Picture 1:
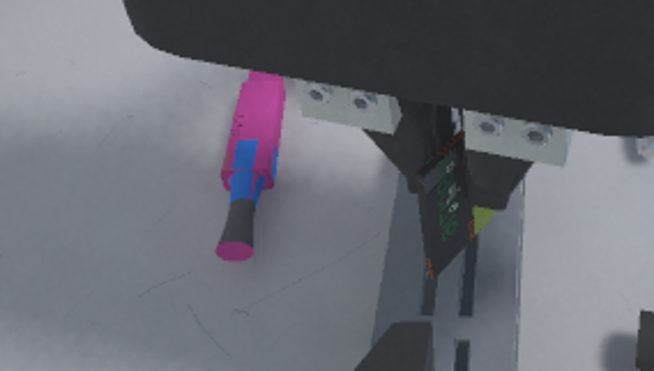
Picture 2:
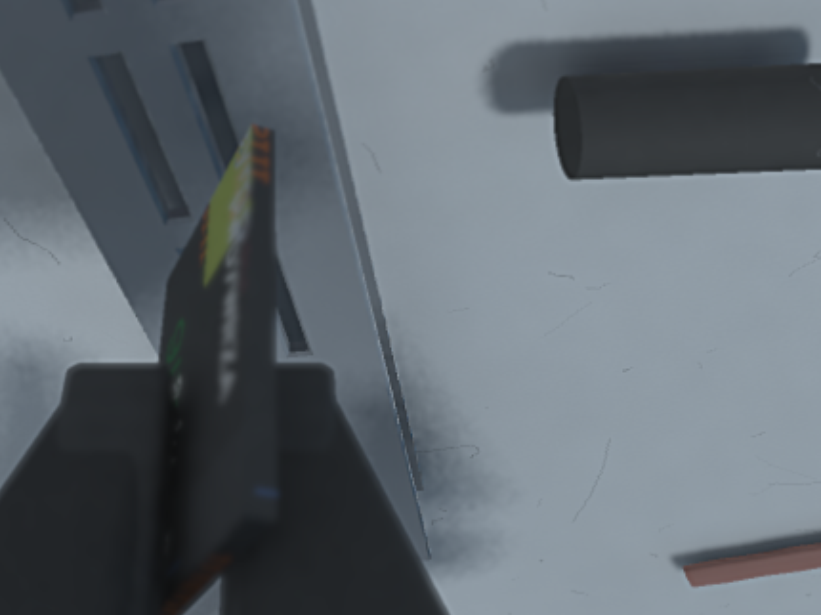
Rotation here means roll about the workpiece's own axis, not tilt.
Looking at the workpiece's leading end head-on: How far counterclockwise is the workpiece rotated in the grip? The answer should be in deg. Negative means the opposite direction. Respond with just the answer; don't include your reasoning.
22
